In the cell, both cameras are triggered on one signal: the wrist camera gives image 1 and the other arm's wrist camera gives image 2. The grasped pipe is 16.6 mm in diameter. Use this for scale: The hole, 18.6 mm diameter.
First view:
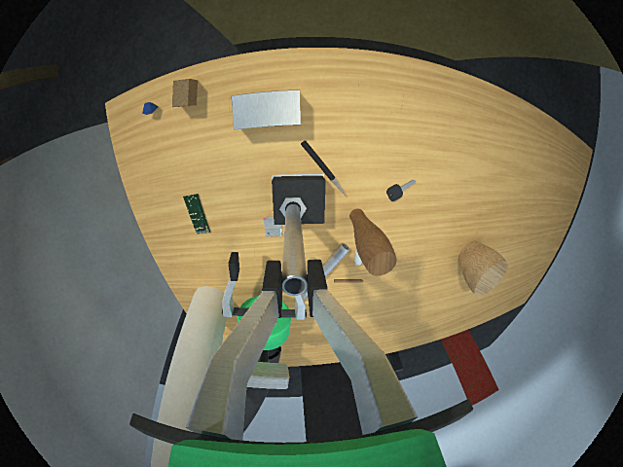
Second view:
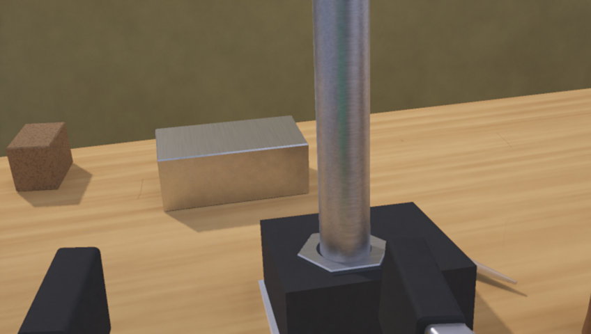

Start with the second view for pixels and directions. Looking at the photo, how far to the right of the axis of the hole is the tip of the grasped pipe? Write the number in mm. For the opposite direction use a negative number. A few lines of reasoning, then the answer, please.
Tip at (345, 250), hole at (343, 247)
Gap along the axis ≈ 0.2 mm
Pushed straight in, it lands at (345, 250)
Its miss has a component of 1.1 px to the right
Scale that way ≈ 3.01 px/mm
Offset = 1.1 / 3.01 = 0.4 mm
=> 0.4
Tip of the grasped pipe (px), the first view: (293, 210)
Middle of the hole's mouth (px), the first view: (293, 209)
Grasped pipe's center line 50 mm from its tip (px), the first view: (293, 228)
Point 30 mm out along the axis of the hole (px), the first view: (293, 218)
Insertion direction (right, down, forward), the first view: [-0.08, -0.43, 0.90]
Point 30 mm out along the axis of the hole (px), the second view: (342, 163)
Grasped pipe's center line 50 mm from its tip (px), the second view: (342, 103)
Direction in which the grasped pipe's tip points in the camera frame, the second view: [0.04, 0.94, 0.33]
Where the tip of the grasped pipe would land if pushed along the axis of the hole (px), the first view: (293, 210)
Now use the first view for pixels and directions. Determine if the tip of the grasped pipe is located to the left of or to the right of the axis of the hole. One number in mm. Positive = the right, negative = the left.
-0.2
